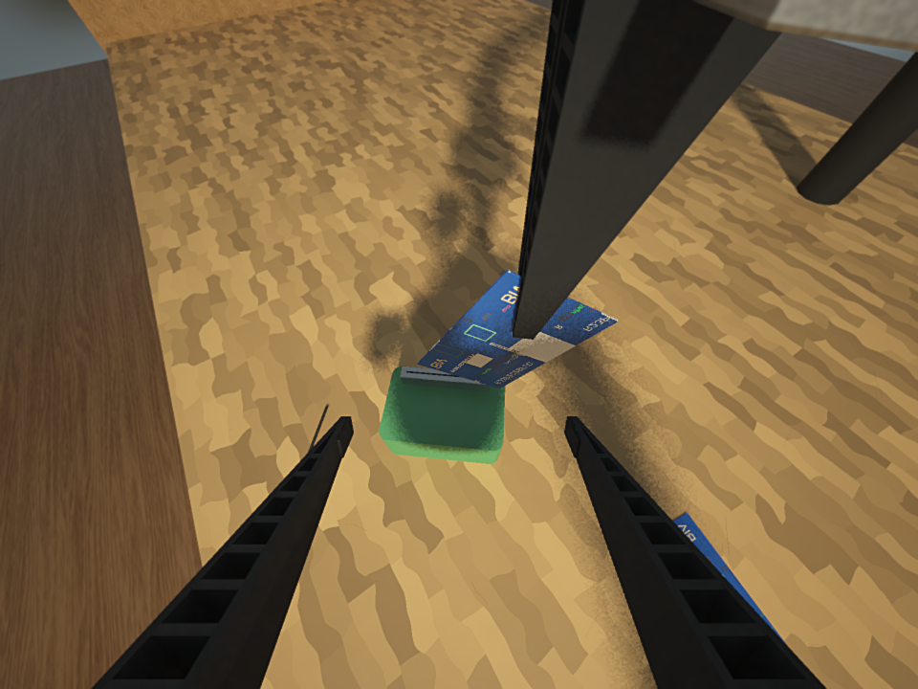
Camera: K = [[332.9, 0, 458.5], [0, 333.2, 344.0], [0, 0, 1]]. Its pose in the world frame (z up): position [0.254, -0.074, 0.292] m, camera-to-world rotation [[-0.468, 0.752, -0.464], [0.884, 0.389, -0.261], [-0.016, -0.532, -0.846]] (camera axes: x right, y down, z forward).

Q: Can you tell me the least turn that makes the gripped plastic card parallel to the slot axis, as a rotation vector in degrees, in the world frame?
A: [27, 10, 0]
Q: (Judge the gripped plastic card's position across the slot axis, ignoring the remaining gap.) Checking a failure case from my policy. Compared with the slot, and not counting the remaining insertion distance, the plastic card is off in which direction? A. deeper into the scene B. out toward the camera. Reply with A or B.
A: B
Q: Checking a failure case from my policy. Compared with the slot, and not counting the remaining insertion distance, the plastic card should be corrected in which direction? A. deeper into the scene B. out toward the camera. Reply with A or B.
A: A
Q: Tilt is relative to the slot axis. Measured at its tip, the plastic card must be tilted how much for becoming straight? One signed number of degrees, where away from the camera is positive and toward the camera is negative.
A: -6°
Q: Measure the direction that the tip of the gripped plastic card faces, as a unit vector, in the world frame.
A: [0.17, -0.45, -0.88]
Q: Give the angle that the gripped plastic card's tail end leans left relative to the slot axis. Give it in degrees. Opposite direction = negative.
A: -28
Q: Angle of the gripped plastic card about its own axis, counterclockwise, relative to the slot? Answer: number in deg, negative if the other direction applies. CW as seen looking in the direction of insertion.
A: 2
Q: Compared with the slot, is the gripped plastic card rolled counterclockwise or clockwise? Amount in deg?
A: 2° counterclockwise
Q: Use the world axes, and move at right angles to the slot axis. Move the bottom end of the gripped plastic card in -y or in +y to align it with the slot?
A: -y
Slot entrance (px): [445, 375]
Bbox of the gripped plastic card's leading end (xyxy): [419, 363, 498, 388]
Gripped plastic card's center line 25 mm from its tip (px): [483, 359]
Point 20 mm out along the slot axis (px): [443, 360]
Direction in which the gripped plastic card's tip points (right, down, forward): [-0.46, 0.42, 0.78]
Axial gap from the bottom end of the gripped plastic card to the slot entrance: 32.5 mm
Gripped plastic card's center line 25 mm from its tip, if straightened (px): [460, 354]
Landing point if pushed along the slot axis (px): [461, 398]
